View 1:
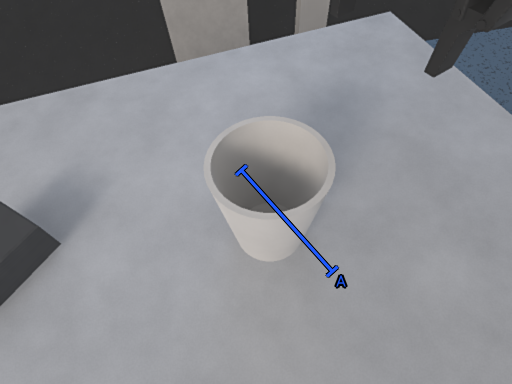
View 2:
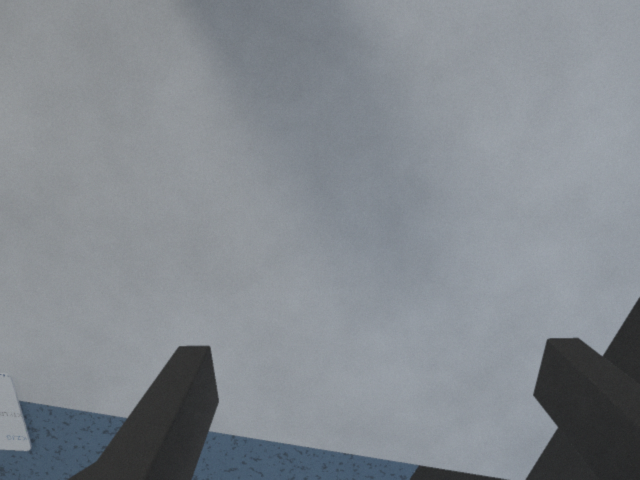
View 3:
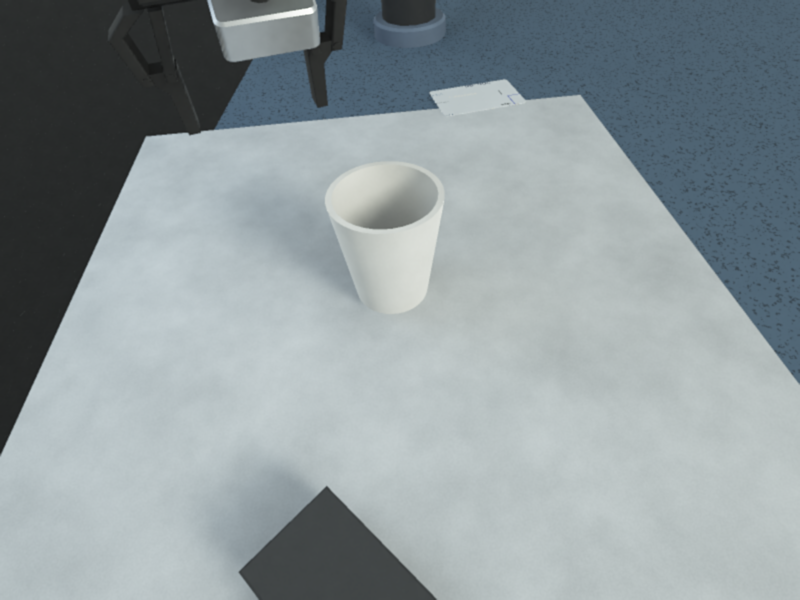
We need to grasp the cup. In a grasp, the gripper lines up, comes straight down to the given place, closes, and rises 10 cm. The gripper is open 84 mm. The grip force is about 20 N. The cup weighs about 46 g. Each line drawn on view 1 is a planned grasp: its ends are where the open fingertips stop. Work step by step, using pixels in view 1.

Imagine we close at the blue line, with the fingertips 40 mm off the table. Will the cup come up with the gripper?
Open fingertips: (241, 170) and (332, 271)
Way in: a finger hits the cup at (222, 137).
Answer: No.
